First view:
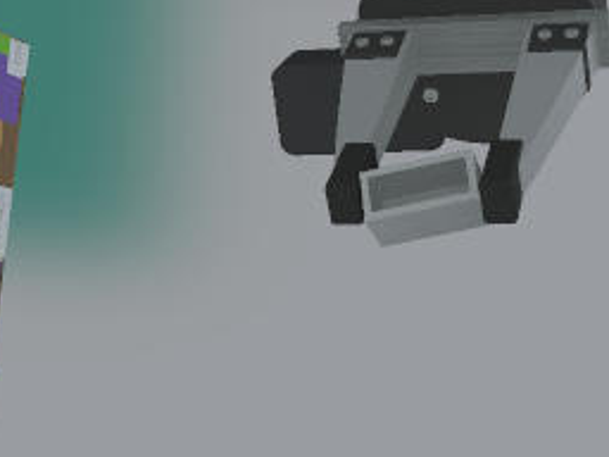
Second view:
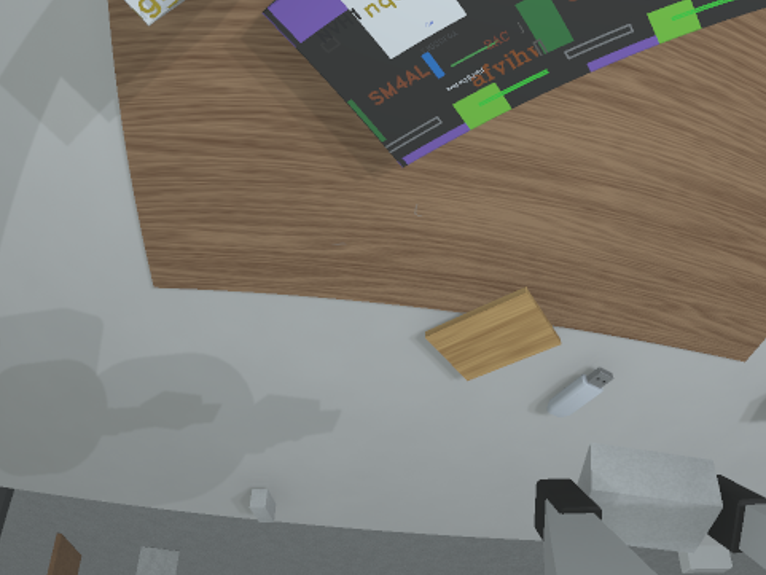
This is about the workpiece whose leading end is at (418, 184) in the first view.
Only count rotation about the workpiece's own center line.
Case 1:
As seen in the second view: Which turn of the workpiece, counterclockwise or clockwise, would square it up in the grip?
counterclockwise

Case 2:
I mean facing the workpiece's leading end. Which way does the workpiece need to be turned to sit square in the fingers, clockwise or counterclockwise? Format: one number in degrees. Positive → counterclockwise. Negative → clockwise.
-12

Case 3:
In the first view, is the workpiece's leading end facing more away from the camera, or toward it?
toward

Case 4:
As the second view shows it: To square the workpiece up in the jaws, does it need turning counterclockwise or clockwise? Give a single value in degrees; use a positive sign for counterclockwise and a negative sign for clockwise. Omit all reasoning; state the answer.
12

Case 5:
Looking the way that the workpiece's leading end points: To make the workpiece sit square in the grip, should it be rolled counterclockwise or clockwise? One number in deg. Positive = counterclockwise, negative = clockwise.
12
